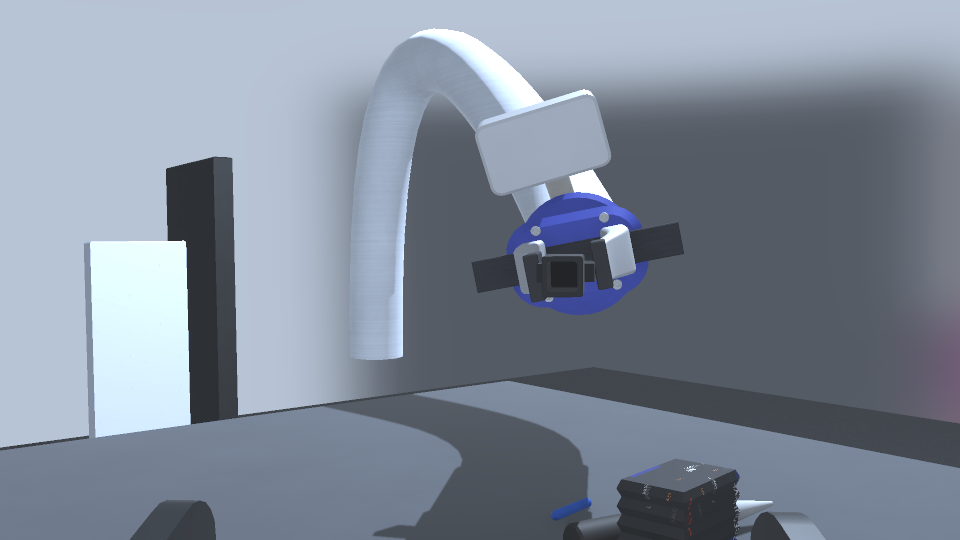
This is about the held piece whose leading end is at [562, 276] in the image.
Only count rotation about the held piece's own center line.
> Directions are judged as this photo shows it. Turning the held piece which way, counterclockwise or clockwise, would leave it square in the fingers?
Counterclockwise

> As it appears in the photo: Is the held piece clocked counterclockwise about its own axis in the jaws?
No

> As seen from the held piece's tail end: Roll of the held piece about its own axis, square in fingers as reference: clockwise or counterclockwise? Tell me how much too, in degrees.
Counterclockwise, 10.4 deg

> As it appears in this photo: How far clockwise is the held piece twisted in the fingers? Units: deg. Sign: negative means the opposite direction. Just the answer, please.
10.4
